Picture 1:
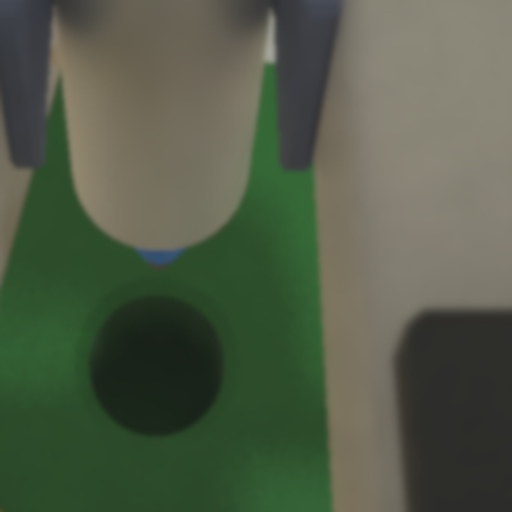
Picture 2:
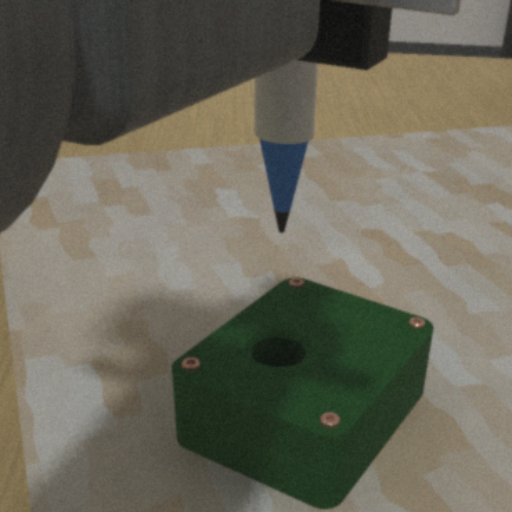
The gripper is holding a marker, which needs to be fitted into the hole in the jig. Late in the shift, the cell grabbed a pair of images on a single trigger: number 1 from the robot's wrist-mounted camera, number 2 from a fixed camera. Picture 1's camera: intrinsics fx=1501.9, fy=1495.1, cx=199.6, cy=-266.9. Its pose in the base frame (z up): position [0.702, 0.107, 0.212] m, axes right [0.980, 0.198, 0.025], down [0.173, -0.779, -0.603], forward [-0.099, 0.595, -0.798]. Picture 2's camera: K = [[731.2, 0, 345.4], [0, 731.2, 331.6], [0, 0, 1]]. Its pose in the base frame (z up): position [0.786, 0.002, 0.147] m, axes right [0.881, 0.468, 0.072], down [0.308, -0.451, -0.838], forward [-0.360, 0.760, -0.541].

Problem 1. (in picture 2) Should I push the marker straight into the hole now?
Yes. It's lined up and straight, so slide it straight in.
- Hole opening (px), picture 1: (156, 360)
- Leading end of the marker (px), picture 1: (159, 262)
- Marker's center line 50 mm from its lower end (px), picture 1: (162, 39)
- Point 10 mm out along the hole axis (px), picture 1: (157, 336)
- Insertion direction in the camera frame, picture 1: [-0.03, 0.60, 0.80]
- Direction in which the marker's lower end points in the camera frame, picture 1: [-0.03, 0.60, 0.80]
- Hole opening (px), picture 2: (278, 347)
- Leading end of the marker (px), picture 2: (281, 231)
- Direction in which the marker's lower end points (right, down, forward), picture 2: [-0.07, 0.84, 0.54]
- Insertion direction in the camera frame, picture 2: [-0.07, 0.84, 0.54]
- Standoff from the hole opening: 37.3 mm
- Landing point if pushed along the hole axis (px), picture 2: (278, 348)
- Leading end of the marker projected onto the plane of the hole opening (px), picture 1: (158, 363)
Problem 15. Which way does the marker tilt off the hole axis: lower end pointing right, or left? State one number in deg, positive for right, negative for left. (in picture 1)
0
